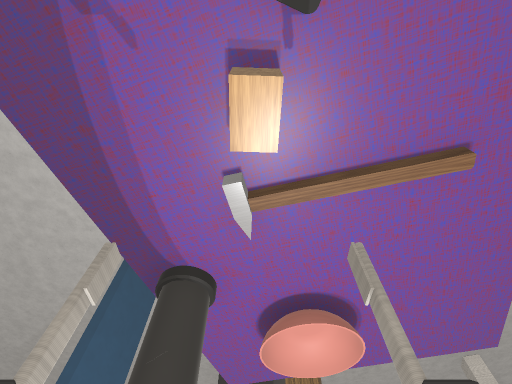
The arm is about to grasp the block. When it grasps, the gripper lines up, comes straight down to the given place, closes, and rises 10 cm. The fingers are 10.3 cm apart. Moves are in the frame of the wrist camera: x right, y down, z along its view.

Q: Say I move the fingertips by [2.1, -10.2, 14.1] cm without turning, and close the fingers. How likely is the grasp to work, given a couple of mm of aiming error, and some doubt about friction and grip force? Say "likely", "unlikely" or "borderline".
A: likely

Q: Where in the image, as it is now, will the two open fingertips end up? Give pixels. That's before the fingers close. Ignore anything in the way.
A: [214, 114] and [320, 114]

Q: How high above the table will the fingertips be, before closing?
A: 1.3 cm

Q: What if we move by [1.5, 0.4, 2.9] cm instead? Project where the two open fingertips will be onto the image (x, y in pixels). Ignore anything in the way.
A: [173, 246] and [357, 246]

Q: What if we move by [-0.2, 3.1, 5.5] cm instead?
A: [158, 279] and [316, 279]

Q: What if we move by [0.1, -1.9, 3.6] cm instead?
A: [152, 204] and [329, 204]

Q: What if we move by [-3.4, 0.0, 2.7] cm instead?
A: [82, 239] and [270, 239]
